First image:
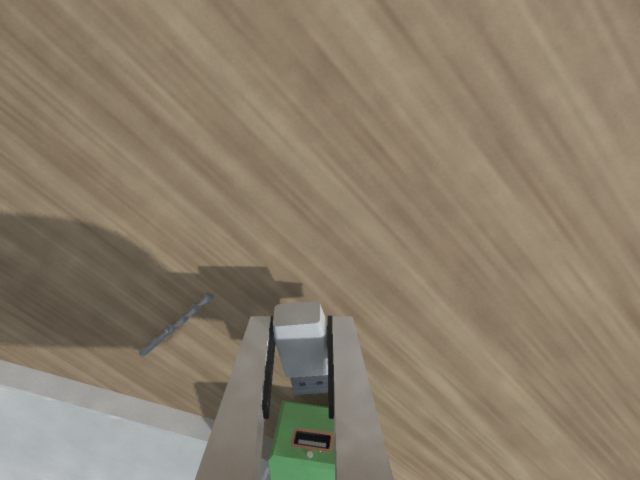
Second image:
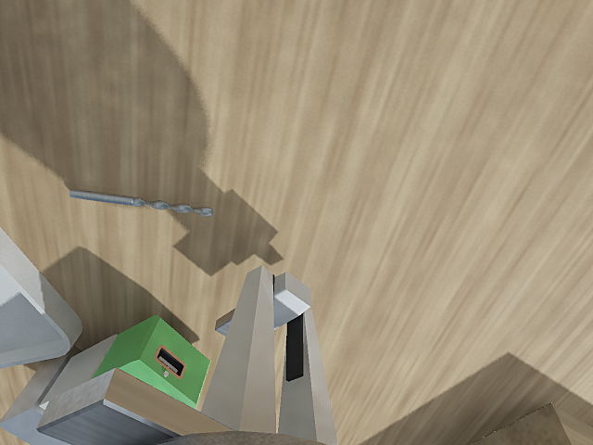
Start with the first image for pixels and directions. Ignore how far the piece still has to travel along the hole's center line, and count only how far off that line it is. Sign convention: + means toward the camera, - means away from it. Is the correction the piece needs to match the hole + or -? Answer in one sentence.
The correction is +.
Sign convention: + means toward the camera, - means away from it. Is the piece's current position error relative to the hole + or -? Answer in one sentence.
The error is -.
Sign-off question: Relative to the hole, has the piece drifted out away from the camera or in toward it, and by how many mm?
Out away from the camera, 2 mm
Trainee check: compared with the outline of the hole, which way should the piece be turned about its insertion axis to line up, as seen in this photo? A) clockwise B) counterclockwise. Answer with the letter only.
A
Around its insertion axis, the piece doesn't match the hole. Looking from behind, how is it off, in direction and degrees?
Counter-clockwise by 9°
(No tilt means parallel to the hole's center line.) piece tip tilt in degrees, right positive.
7
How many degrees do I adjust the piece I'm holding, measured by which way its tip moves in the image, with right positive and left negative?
-7°
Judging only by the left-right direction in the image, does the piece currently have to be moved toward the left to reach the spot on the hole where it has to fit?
Yes
